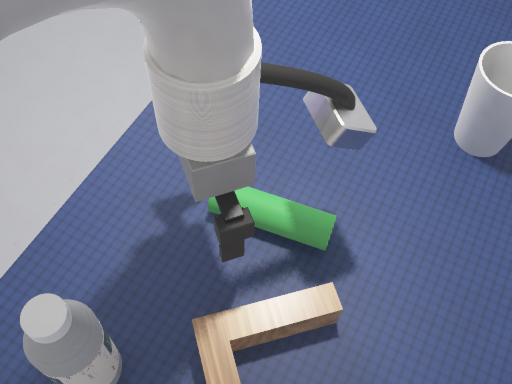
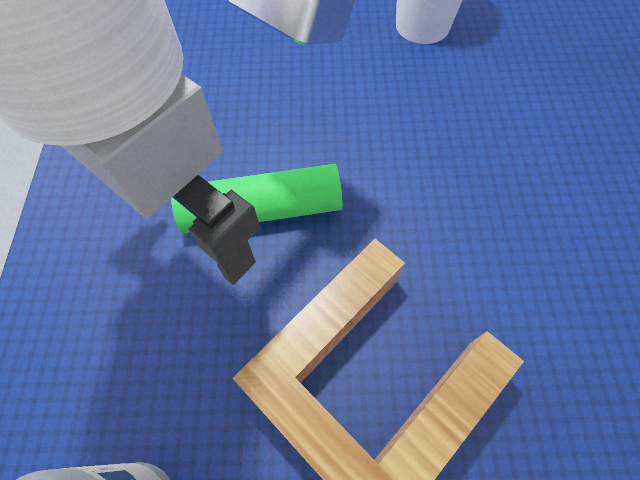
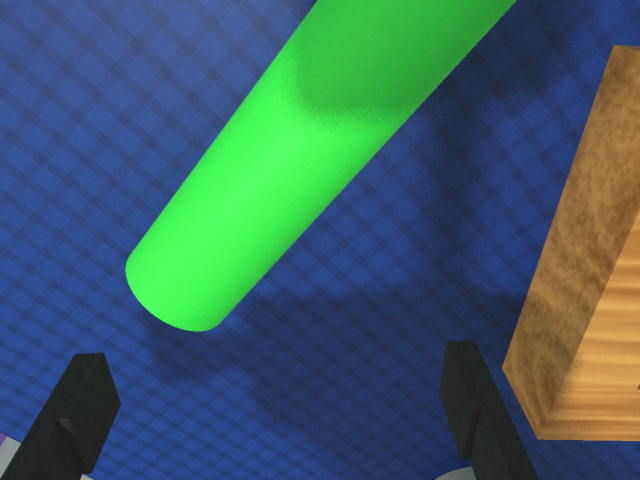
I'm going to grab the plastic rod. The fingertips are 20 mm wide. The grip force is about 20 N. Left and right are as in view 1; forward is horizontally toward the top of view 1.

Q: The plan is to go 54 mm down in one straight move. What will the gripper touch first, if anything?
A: The table
